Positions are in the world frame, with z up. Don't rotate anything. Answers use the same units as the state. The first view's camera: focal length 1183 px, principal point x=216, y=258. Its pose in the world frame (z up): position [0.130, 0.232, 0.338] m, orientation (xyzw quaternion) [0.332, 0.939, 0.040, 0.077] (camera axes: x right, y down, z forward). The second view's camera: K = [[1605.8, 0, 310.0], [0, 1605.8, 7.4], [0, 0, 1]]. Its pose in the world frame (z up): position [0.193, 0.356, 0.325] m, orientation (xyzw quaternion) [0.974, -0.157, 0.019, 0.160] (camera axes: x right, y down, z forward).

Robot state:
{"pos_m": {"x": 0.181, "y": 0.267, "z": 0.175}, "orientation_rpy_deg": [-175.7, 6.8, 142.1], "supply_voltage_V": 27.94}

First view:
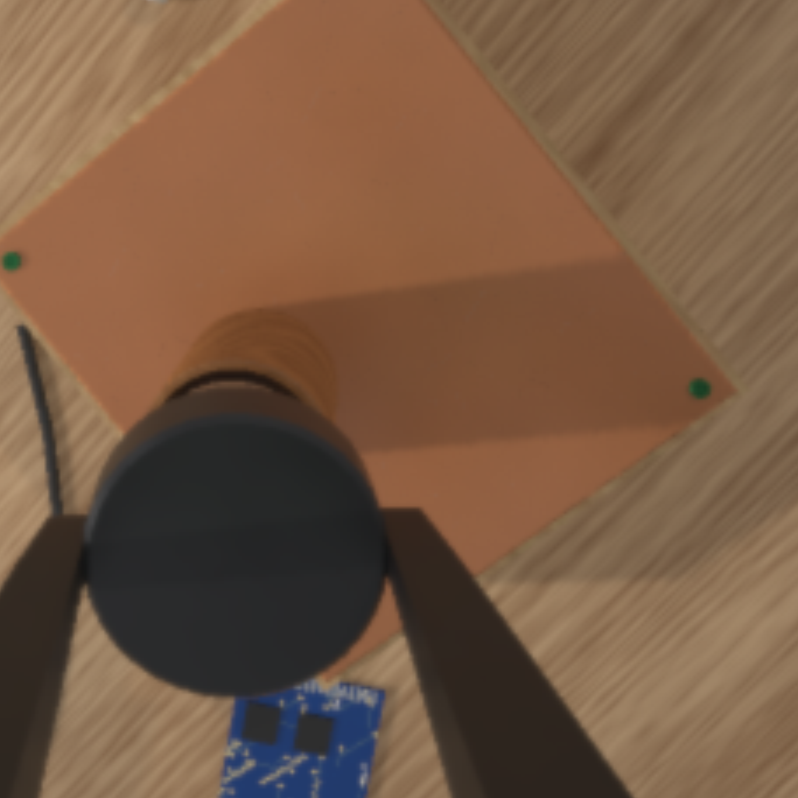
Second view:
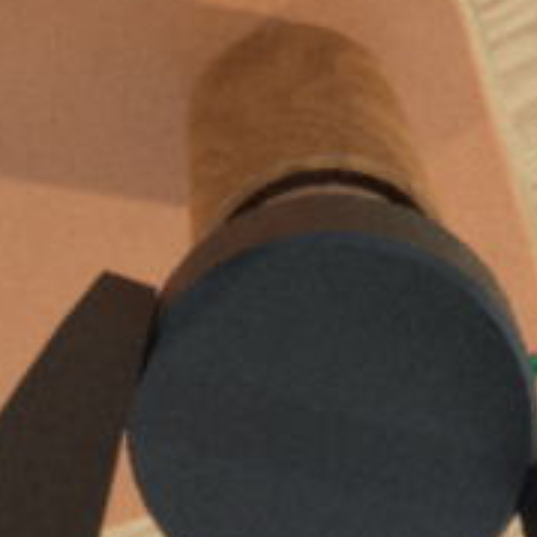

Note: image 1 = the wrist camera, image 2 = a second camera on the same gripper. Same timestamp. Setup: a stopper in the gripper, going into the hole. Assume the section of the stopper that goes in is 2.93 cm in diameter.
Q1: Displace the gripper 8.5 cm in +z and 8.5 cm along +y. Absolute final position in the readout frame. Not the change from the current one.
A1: {"x": 0.181, "y": 0.352, "z": 0.260}
